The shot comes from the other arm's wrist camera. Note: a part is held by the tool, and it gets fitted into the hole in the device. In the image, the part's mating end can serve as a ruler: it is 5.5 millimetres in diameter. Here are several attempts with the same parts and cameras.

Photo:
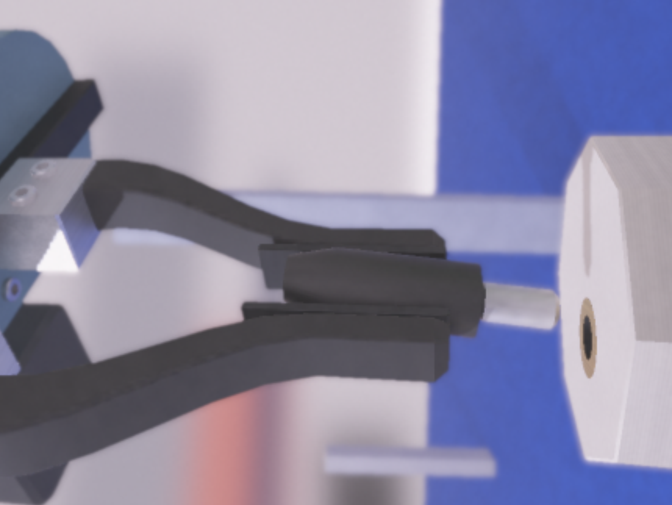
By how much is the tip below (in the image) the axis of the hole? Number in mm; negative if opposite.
-3.5
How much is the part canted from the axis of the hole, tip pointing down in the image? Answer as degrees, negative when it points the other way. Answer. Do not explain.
4.0
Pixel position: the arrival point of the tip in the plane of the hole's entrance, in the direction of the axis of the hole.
[588, 311]
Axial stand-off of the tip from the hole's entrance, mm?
4.1 mm

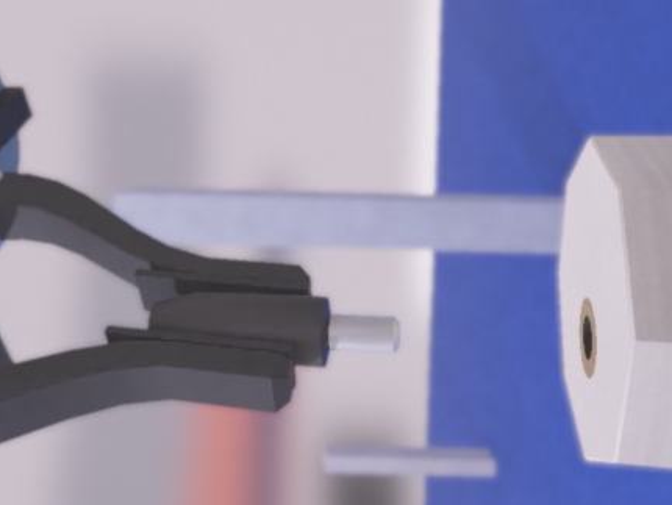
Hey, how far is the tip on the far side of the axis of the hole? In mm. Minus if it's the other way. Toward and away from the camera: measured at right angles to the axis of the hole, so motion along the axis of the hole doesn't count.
1.4
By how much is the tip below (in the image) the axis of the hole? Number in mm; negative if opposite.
1.3
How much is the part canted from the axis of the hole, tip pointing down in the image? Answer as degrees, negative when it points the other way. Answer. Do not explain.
-0.8
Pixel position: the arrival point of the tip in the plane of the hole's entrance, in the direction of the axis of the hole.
[586, 346]
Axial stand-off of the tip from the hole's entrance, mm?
25.9 mm

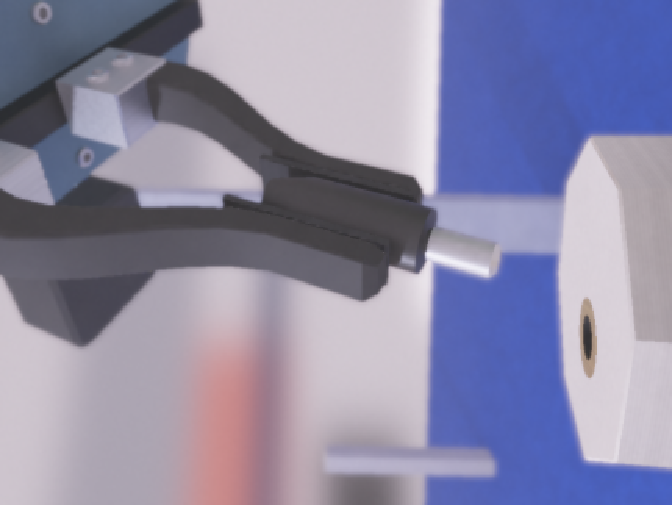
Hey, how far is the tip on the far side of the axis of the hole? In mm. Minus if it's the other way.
1.1
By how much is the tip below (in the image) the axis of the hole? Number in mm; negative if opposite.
-10.0
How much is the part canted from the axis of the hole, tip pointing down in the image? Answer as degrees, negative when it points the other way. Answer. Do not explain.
14.5
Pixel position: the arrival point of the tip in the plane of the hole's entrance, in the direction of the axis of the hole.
[584, 264]
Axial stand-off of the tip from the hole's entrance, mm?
11.7 mm

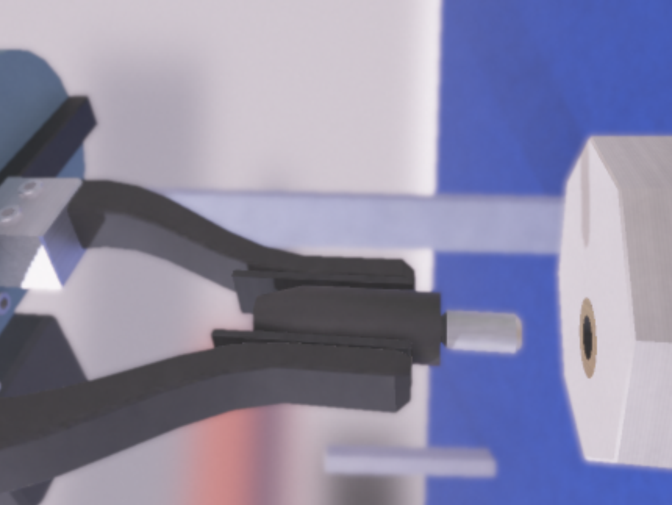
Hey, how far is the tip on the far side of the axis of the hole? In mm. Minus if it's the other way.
0.0
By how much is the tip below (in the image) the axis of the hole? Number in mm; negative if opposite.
0.0
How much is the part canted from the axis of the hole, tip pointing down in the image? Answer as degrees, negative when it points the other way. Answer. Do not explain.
0.0
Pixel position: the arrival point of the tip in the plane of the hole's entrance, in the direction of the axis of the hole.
[587, 337]
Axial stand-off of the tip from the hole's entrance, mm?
8.9 mm

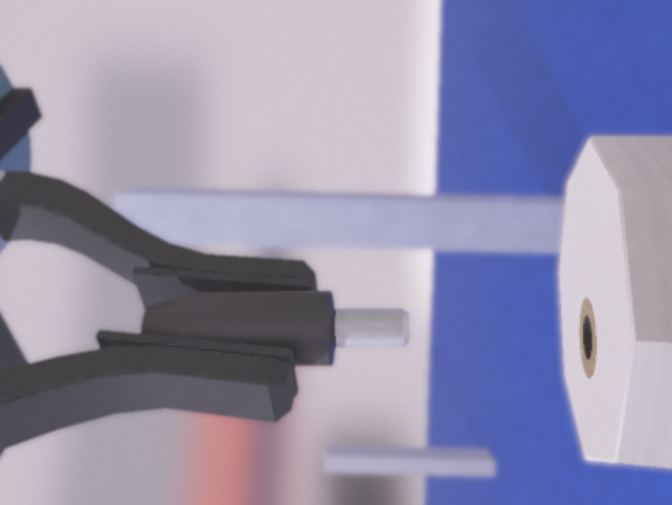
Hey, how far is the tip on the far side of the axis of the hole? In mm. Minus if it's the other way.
-4.2
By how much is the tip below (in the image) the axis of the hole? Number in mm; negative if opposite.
0.1
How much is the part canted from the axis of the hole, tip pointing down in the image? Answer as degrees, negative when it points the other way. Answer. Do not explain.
-3.6
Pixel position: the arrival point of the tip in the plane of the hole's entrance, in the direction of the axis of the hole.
[594, 338]
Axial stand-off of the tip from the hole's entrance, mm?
24.2 mm
